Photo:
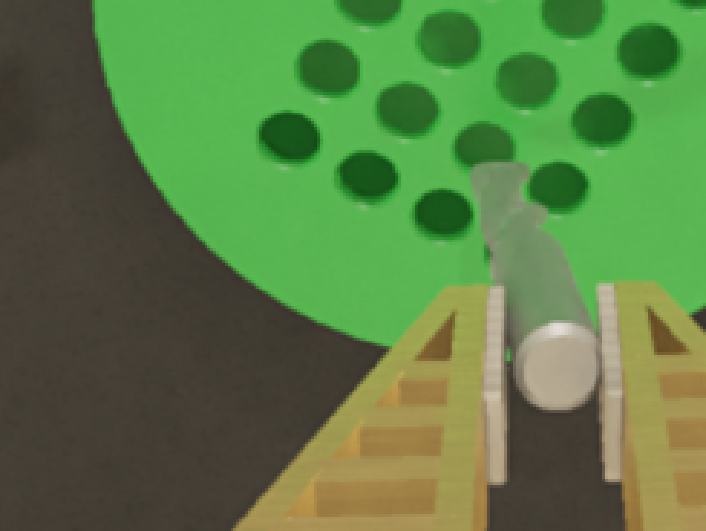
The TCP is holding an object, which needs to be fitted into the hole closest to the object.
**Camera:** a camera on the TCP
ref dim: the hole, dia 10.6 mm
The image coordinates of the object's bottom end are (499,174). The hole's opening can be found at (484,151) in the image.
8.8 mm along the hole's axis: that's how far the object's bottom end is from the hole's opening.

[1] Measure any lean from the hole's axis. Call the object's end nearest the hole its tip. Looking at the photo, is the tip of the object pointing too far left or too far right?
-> It's pointing too far left.
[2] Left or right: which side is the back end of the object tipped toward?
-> Right
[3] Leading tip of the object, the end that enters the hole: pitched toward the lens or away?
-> Away
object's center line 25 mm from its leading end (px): (512,215)
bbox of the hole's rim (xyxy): [454, 124, 514, 178]
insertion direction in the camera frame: [-0.04, -0.45, 0.89]
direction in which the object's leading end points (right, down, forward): [-0.14, -0.24, 0.96]
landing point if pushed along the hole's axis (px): (500,151)
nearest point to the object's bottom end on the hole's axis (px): (482,175)
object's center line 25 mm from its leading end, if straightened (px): (496,249)
